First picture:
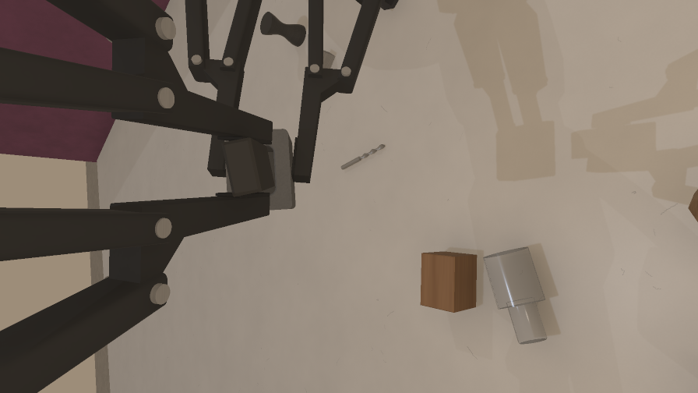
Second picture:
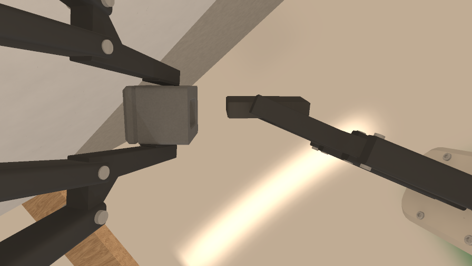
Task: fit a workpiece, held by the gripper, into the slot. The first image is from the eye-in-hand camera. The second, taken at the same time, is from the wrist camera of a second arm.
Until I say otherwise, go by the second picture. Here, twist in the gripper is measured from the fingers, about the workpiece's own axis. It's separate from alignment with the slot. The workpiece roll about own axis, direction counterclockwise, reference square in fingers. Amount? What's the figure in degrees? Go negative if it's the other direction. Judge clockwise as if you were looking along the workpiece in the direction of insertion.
14
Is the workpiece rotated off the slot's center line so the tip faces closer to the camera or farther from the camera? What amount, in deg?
5° closer
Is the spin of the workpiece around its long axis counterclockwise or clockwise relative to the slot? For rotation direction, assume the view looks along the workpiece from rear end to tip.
Counterclockwise
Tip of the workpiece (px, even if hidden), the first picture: [260, 168]
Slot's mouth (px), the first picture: [258, 170]
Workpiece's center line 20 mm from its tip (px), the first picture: [252, 167]
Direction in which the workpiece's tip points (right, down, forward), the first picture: [-0.08, -0.06, 0.99]
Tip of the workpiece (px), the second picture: [226, 106]
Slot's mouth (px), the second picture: [193, 112]
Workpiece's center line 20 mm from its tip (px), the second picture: [265, 106]
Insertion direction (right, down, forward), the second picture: [-1.00, -0.01, 0.00]
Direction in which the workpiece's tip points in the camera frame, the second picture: [-1.00, 0.01, -0.09]
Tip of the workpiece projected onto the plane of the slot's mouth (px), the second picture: [193, 106]
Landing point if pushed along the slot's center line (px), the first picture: [265, 172]
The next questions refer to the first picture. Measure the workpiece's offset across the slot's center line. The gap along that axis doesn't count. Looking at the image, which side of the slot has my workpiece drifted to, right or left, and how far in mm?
Right, 3.3 mm
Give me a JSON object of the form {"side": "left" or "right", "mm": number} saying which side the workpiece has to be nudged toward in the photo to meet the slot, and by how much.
{"side": "left", "mm": 3.3}
